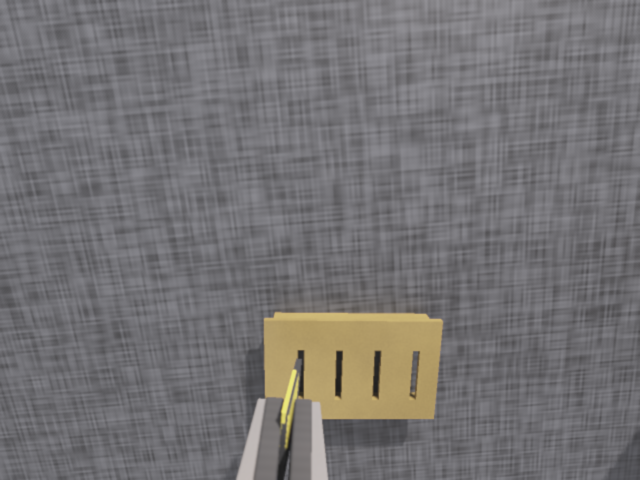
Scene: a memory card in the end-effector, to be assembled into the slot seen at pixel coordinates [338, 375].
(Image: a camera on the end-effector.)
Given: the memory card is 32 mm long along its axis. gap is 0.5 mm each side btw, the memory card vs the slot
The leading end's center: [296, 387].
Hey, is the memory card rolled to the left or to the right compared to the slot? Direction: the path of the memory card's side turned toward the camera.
right

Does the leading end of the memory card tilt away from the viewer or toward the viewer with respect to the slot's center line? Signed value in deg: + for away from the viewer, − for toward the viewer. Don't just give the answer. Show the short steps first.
If it were straight, the memory card would be seen about 35° from end-on
It's seen about 32° from end-on
Its rear end leans 35 - 32 = 3° toward the viewer, so its leading end points away from the viewer
=> 3

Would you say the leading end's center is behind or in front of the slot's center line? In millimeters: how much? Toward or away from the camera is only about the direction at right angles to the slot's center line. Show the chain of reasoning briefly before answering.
Leading end at [296, 387], slot at [338, 375]
Gap along the axis ≈ 24.5 mm
Pushed straight in, it lands at [299, 354]
Its miss has a component of 22.5 px toward the viewer
Scale that way ≈ 2.0 px/mm
Offset = 22.5 / 2.0 = 11.2 mm
=> 11.2 mm in front

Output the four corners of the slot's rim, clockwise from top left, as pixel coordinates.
[336, 350], [343, 350], [341, 399], [334, 399]

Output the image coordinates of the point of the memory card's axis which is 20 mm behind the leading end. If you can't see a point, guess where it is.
[288, 422]

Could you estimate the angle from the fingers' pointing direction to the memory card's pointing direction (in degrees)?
15

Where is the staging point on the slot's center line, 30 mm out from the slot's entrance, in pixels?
[344, 422]

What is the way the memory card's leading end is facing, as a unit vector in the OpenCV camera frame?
[0.06, -0.16, 0.99]

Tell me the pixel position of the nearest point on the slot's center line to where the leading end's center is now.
[343, 412]

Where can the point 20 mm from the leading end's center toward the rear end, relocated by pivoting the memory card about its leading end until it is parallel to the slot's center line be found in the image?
[293, 425]
